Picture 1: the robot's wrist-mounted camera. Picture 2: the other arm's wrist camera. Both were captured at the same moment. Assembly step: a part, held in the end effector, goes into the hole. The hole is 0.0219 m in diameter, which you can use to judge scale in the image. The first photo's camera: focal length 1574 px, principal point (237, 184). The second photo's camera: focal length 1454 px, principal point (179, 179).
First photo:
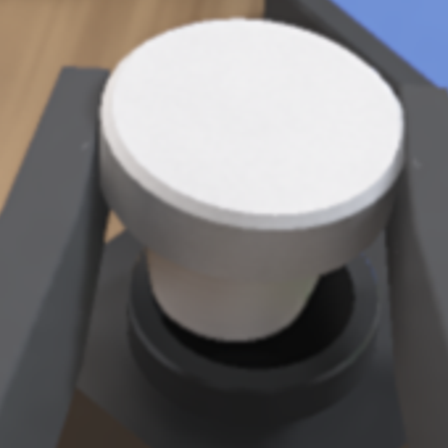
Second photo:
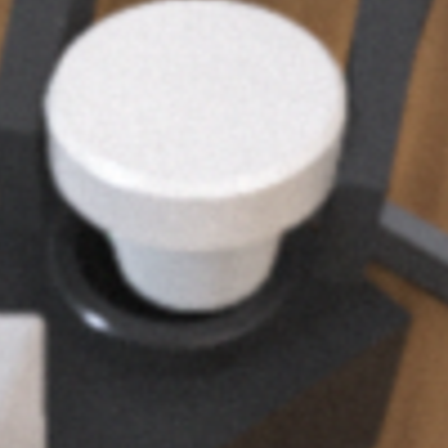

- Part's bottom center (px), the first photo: (229, 279)
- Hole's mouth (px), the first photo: (254, 290)
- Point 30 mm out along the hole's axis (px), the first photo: (267, 79)
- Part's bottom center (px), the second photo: (196, 252)
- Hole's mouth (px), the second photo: (172, 249)
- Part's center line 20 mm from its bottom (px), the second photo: (195, 117)
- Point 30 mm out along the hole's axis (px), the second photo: (192, 41)
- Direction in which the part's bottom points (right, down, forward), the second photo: [0.01, 0.72, 0.70]
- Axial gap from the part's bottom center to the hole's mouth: 1 mm
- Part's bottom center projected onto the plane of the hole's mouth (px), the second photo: (195, 257)
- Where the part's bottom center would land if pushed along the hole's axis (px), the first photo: (228, 284)
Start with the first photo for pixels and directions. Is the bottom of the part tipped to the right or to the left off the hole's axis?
Left
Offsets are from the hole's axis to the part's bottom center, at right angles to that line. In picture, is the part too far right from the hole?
No
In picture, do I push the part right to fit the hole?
Yes
